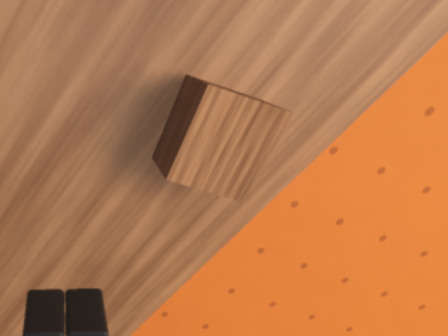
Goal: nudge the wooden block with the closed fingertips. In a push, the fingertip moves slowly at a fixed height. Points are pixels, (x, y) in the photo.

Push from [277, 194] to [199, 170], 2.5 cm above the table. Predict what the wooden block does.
It slides, and turns clockwise by about 40° (seen from above).
